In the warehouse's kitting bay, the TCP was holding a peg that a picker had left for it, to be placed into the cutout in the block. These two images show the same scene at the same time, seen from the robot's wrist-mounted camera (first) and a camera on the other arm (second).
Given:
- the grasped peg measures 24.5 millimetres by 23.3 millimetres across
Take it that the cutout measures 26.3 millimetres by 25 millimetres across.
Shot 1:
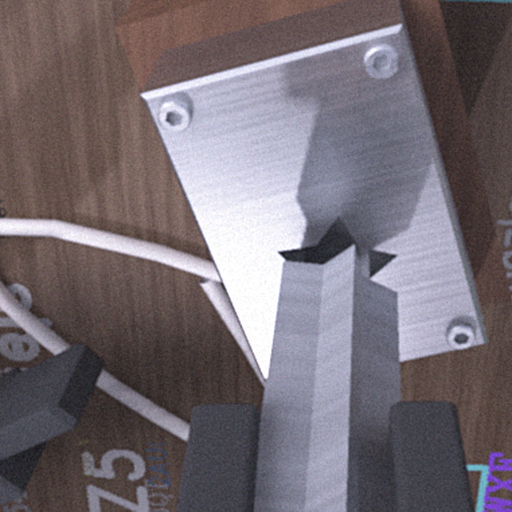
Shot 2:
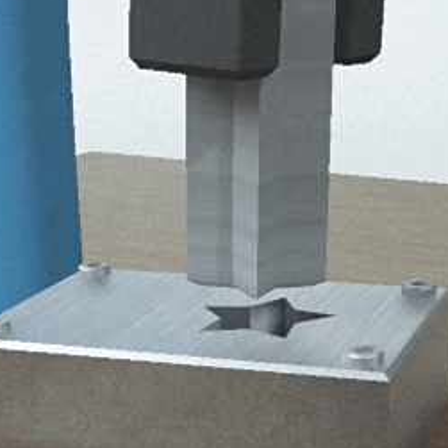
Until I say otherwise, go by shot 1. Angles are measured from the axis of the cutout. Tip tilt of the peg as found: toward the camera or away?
As found, the tip is tilted 4° toward the camera.

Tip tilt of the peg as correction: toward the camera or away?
As correction, the tip should be tilted 4° away from the camera.

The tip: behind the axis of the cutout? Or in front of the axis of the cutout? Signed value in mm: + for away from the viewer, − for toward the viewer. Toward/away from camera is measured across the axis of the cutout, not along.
-0.9

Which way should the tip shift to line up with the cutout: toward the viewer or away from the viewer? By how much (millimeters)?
away, 0.9 mm

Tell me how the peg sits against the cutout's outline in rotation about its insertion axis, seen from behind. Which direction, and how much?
Clockwise, 16 degrees
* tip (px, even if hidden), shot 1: (334, 286)
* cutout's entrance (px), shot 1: (336, 269)
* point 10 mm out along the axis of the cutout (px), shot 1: (336, 299)
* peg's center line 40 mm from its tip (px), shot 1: (325, 450)
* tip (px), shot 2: (255, 280)
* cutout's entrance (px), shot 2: (261, 317)
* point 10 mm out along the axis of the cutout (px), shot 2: (260, 263)
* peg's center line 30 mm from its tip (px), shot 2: (258, 114)
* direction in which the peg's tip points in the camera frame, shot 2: [0.00, 0.93, 0.37]
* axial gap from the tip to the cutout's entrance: 6.9 mm
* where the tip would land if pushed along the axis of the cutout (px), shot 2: (256, 316)
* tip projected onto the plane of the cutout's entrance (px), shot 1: (335, 266)
